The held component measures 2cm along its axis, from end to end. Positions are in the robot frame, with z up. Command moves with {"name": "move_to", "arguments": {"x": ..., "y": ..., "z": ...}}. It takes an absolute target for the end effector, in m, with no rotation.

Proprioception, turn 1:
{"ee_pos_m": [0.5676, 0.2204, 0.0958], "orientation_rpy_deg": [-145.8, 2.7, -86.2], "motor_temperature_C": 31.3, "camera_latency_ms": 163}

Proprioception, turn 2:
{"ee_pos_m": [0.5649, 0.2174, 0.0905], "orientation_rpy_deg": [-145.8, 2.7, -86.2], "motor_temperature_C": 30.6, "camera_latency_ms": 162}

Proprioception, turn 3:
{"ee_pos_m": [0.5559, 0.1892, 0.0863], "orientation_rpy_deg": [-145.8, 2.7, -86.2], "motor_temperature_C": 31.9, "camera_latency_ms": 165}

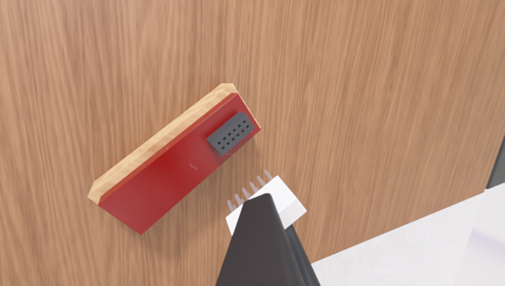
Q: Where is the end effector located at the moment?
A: [0.5559, 0.1892, 0.0863]

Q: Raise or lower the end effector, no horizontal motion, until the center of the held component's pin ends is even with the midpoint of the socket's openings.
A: {"name": "move_to", "arguments": {"x": 0.5559, "y": 0.1892, "z": 0.0490}}

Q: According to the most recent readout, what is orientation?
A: [-145.8, 2.7, -86.2]

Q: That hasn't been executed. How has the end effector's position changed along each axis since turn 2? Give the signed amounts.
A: [-0.0090, -0.0282, -0.0042]
